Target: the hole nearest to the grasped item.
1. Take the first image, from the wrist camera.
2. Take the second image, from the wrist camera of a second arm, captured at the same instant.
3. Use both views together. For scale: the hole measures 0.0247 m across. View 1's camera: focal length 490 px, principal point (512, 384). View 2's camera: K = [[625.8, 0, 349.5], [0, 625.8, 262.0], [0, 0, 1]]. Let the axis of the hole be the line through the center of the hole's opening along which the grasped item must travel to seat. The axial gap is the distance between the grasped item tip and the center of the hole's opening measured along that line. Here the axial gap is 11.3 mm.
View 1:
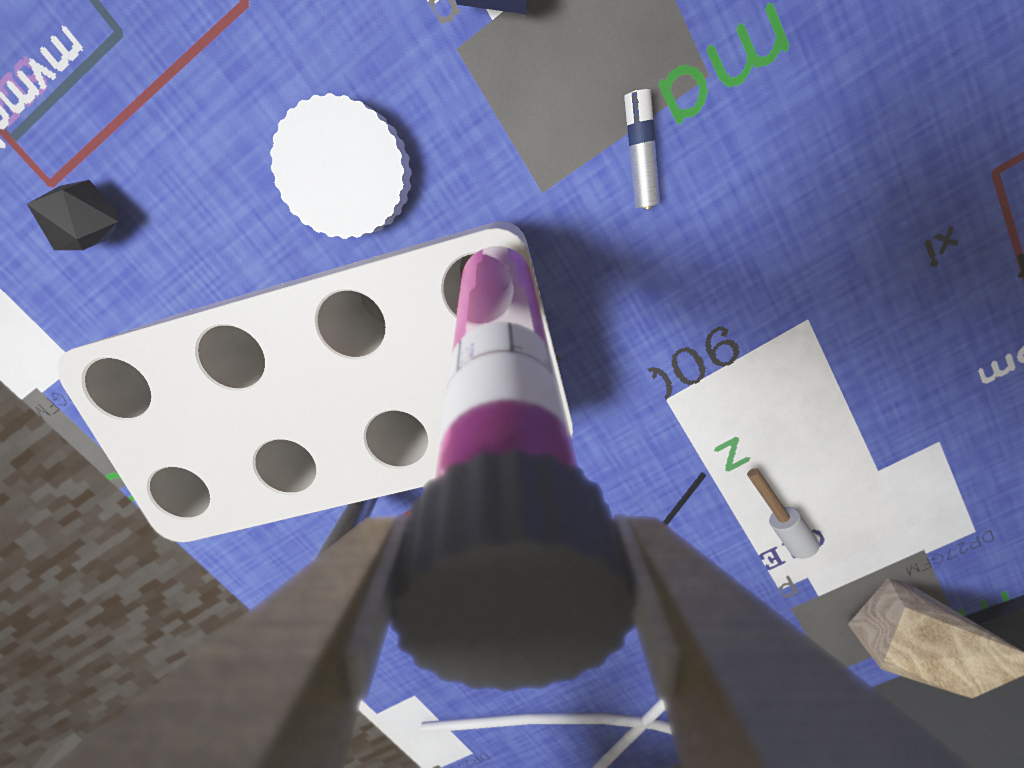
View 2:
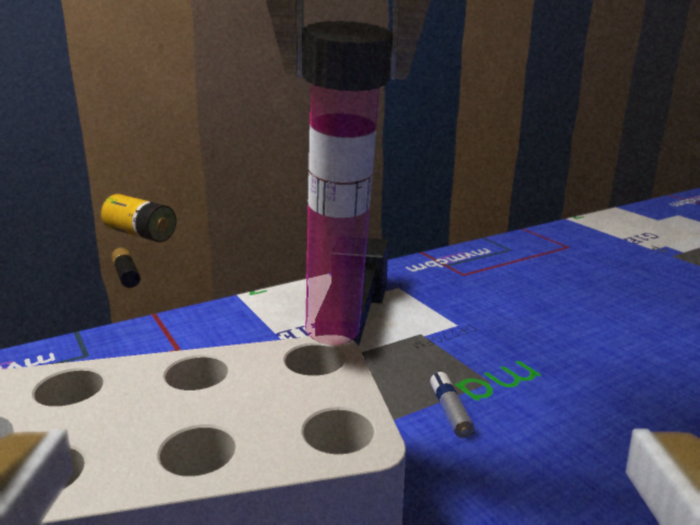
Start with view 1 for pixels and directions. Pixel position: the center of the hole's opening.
(478, 290)

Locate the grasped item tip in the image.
(496, 279)

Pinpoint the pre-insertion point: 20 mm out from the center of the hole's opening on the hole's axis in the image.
(473, 301)

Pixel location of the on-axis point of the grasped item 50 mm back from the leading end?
(500, 349)

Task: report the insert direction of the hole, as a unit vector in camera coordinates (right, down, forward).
[0.01, -0.35, 0.94]

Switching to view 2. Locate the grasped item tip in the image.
(332, 329)

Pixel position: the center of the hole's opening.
(314, 358)

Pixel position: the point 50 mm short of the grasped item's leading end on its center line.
(337, 225)

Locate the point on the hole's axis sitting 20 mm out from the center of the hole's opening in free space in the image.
(314, 315)

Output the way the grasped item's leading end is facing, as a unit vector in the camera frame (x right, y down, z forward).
[-0.06, 0.84, 0.55]

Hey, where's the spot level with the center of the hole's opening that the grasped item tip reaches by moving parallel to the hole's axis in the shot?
(332, 352)

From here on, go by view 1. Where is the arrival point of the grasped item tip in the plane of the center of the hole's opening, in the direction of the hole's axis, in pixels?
(498, 274)

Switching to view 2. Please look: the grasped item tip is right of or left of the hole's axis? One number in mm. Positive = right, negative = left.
7

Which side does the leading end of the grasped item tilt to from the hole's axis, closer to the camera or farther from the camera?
farther

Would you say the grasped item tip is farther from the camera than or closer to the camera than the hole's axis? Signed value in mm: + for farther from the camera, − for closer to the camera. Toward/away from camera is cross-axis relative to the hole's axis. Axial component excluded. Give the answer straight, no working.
5

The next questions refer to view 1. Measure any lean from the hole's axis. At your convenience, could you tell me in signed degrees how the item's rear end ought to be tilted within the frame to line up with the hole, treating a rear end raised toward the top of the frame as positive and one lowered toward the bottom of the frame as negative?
+10.3°

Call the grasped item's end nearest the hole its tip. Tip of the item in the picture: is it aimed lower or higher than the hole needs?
higher
